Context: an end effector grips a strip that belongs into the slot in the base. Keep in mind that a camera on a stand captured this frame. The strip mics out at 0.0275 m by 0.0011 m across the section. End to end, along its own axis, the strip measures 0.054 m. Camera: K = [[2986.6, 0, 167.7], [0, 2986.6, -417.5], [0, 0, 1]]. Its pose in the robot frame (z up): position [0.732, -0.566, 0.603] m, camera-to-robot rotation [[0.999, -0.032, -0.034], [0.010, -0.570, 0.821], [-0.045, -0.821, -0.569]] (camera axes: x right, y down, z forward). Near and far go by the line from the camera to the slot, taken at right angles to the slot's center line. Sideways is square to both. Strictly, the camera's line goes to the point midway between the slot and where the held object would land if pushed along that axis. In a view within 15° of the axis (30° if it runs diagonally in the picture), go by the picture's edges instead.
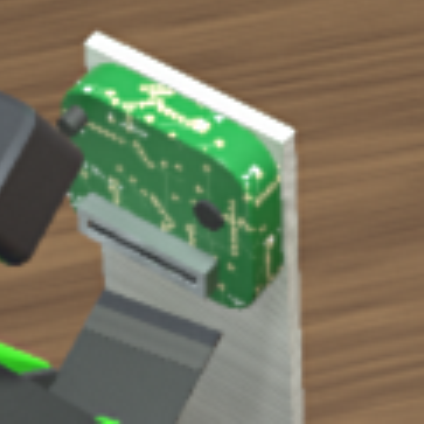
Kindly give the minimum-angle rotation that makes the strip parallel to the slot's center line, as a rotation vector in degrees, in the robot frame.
[-8, 6, -10]

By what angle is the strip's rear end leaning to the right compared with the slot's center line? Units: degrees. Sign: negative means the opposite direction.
14

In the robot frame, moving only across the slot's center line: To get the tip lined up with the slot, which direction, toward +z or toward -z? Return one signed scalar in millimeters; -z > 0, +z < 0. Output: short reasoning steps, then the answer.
Move to the right ≈ -11.8 mm, along [0.69, -0.51, -0.51]
Move away from the viewer ≈ 12.3 mm, along [-0.41, 0.30, -0.86]
z: -11.8 × -0.51 + 12.3 × -0.86 = -4.6 mm
Final answer: 4.6

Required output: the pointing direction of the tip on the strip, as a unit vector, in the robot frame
[0.44, 0.88, 0.18]

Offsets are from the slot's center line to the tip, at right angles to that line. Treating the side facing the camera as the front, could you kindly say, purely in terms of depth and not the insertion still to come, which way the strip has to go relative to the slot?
Toward the back

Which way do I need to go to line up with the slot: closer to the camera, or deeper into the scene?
Deeper into the scene.

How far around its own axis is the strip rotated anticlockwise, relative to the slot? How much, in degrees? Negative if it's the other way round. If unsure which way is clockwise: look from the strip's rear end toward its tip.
-2

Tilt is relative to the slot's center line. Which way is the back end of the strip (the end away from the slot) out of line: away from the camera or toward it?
Away from the camera

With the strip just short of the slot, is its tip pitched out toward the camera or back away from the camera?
Out toward the camera

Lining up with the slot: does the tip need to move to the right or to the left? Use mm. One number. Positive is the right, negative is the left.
-11.8

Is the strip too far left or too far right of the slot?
right

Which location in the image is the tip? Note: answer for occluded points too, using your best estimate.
(162, 311)

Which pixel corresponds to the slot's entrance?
(140, 252)

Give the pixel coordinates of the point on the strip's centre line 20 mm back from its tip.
(119, 390)

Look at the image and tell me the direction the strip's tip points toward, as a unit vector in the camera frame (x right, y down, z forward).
[0.44, -0.66, 0.61]

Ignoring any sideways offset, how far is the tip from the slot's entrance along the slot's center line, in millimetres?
13.6 mm

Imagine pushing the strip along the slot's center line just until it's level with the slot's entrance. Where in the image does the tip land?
(201, 270)

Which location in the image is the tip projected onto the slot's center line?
(101, 292)

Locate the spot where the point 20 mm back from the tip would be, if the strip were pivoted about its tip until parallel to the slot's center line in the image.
(103, 373)

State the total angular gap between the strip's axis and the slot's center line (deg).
14 degrees
